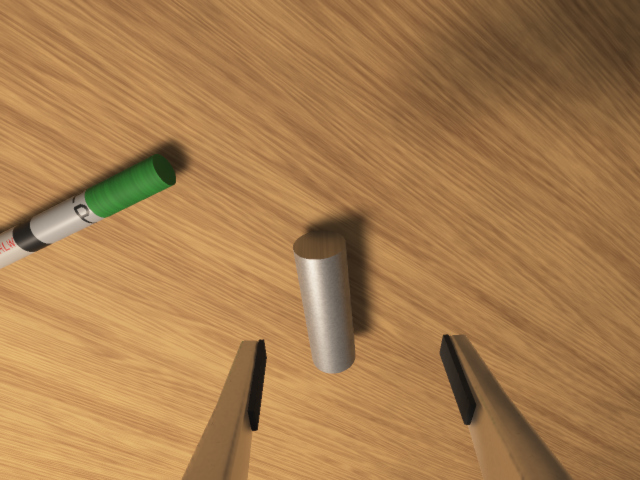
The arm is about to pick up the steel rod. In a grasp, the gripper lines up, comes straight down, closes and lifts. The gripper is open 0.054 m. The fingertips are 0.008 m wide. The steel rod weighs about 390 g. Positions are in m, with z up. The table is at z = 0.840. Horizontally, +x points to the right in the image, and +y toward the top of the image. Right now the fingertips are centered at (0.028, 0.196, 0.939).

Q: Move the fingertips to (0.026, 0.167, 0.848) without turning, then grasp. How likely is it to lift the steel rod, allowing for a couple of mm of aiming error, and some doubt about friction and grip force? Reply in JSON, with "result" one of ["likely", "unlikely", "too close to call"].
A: {"result": "likely"}

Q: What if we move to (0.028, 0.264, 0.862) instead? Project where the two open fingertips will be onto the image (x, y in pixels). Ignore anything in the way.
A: (273, 69) and (414, 65)

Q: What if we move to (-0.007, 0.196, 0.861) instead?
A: (209, 223) and (323, 219)

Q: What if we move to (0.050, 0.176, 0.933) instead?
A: (336, 374) and (489, 369)

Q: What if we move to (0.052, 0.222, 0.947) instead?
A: (349, 300) and (560, 294)

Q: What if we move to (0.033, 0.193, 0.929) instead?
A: (284, 330) and (445, 326)

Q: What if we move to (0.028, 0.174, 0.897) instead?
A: (279, 308) and (404, 305)

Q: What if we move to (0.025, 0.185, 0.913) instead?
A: (269, 316) and (411, 312)

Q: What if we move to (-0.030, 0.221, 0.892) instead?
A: (119, 206) and (263, 202)
